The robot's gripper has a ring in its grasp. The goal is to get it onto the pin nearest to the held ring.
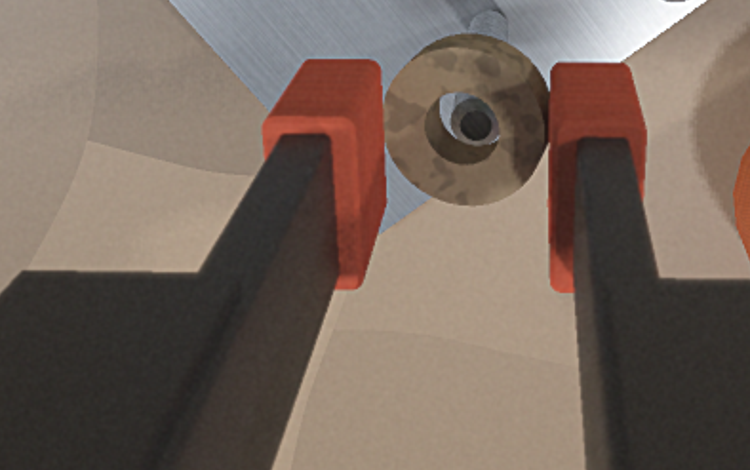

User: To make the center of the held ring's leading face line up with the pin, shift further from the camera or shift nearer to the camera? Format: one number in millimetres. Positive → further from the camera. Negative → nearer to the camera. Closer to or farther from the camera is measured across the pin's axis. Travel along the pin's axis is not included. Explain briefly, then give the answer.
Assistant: Leading end at (475, 110), pin at (476, 125)
Gap along the axis ≈ 1.9 mm
Pushed straight on, it lands at (475, 105)
Its miss has a component of 20.1 px nearer to the camera
Scale that way ≈ 7.86 px/mm
Offset = 20.1 / 7.86 = 2.6 mm
=> +2.6

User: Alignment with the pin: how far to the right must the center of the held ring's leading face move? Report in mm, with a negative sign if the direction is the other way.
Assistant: +0.4

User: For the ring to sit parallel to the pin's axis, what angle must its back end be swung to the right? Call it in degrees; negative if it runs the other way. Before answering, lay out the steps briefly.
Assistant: Leading end at (475, 110)
10 mm back along its center line: (453, 140)
If it were straight, that would be at (470, 141)
The difference has a component of 17.2 px to the left
At about 9.16 px/mm, that's 17.2 / 9.16 = 1.9 mm
Its back end leans asin(1.9 / 10) = 11° that way, so its leading end points to the right
=> +11

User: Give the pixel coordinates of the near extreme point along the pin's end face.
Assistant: (478, 110)

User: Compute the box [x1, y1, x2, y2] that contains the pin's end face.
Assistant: [460, 110, 492, 140]

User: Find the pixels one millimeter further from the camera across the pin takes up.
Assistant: 7.8

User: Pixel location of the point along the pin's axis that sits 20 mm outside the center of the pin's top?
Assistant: (466, 192)

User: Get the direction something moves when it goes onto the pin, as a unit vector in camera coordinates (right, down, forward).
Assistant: [0.01, -0.38, 0.92]

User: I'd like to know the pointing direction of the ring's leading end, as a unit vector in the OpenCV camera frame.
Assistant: [0.20, -0.38, 0.90]

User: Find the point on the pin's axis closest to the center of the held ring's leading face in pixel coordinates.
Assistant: (475, 131)
